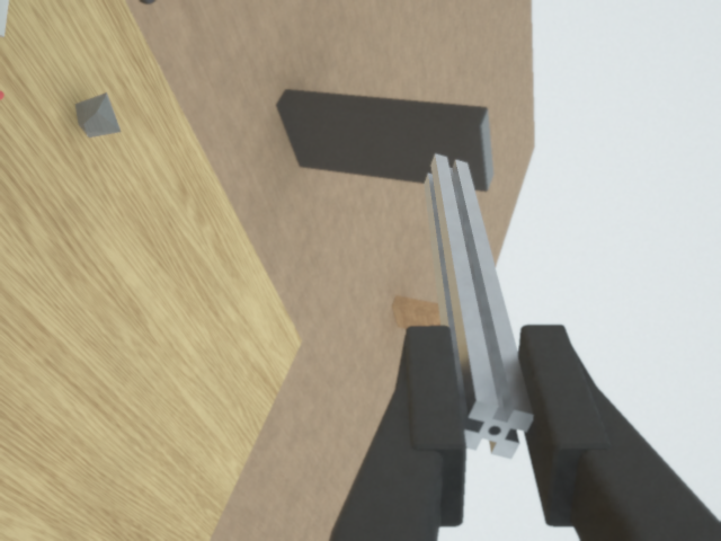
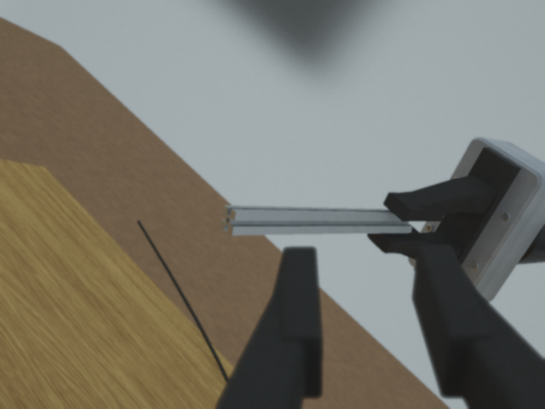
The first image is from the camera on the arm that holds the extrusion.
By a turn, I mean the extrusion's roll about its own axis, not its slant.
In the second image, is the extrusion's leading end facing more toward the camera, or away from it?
toward

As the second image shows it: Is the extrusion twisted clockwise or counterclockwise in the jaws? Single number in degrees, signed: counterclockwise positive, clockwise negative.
18

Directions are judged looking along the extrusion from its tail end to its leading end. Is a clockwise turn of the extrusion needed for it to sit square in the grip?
no

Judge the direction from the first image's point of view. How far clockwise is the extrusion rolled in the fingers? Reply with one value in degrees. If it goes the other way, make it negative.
18
